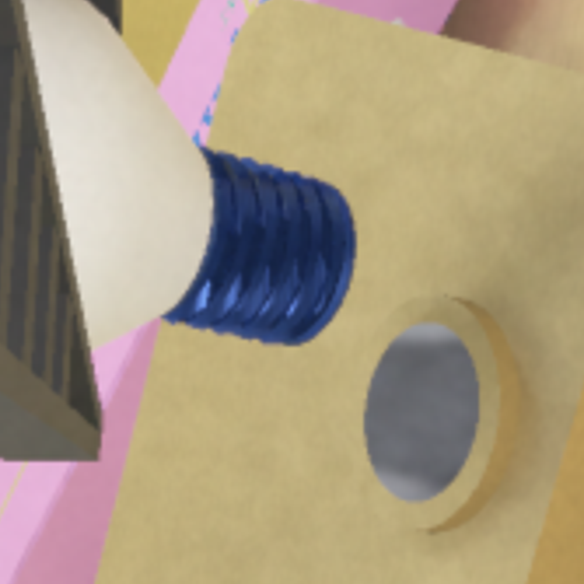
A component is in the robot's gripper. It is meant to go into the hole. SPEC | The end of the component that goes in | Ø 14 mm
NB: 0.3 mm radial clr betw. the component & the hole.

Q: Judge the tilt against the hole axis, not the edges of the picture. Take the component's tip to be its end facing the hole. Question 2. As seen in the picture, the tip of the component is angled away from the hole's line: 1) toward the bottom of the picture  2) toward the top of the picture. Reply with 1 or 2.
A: 1
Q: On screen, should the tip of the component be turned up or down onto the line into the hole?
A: up
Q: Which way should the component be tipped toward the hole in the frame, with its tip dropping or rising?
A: rising
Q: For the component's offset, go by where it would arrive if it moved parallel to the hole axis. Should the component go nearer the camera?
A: Yes
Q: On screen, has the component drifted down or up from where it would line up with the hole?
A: Up
